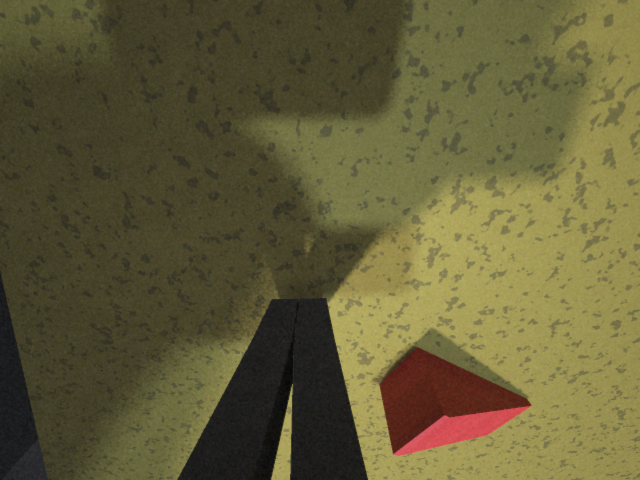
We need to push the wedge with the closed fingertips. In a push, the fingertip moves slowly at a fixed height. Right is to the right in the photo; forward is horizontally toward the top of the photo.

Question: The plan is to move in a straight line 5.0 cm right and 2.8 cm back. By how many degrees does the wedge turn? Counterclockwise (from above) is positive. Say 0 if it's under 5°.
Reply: -24
